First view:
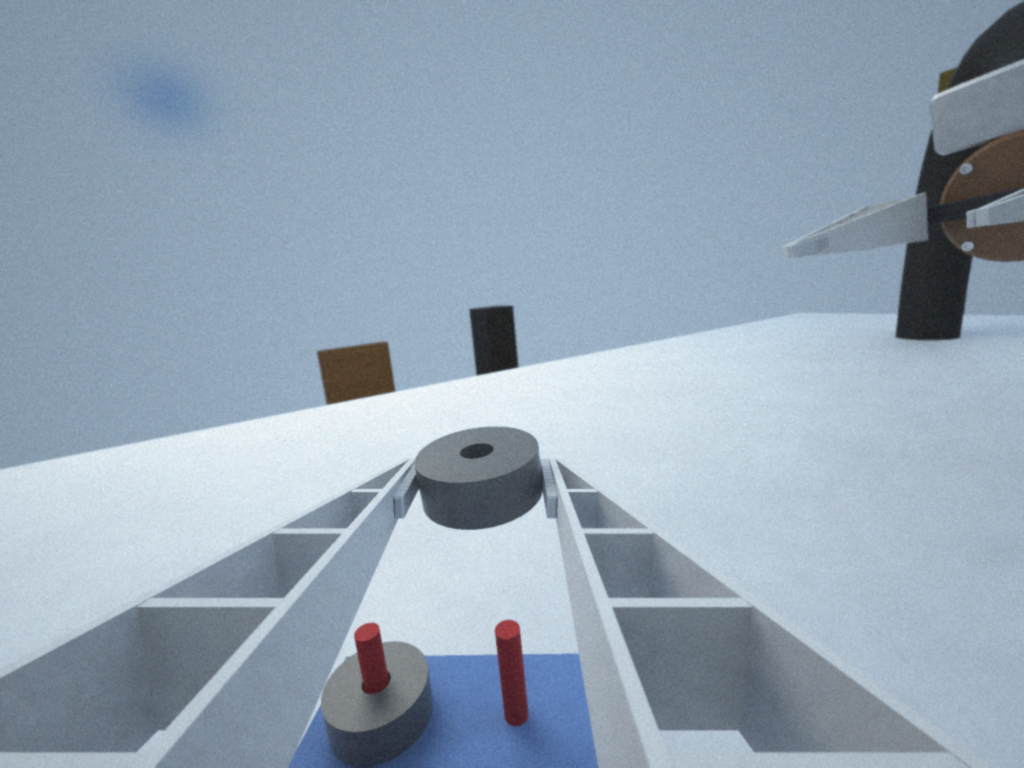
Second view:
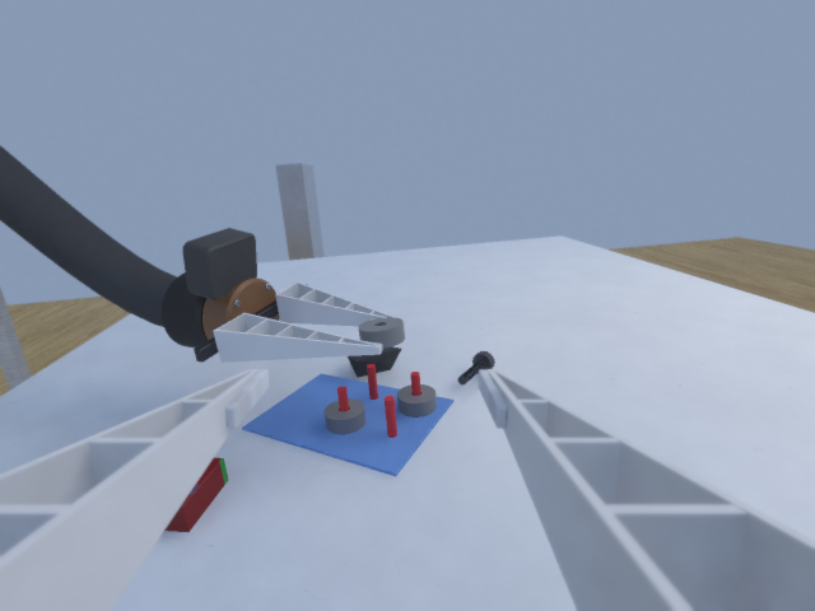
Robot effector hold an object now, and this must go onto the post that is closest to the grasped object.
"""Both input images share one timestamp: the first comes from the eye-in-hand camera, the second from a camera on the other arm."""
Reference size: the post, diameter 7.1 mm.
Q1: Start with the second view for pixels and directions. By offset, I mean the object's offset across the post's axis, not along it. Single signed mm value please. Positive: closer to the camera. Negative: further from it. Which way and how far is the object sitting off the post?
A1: -2.9

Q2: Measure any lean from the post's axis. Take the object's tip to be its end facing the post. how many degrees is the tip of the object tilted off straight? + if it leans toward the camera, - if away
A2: +3.3°

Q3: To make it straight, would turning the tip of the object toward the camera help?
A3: No

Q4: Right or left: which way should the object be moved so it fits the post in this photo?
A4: right

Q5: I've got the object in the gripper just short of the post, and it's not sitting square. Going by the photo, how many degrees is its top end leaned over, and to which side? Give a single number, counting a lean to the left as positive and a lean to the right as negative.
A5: 3.2°

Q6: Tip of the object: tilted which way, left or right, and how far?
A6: 3.2° to the right

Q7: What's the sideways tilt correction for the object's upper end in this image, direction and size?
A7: Right, 3.2°
